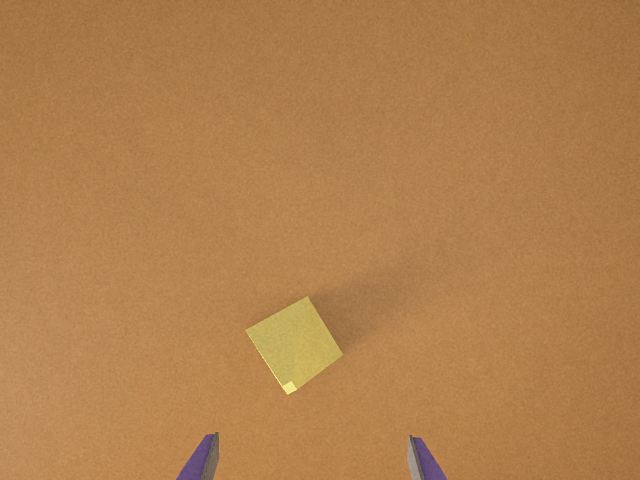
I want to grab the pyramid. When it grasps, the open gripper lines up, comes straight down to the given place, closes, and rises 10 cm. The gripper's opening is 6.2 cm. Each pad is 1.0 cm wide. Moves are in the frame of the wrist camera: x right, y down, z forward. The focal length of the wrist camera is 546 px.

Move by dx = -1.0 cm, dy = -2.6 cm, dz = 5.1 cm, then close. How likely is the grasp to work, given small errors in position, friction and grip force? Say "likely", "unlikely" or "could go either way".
unlikely

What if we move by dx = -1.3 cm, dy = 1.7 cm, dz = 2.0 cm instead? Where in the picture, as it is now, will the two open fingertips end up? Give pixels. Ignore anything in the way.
(194, 470) and (364, 473)
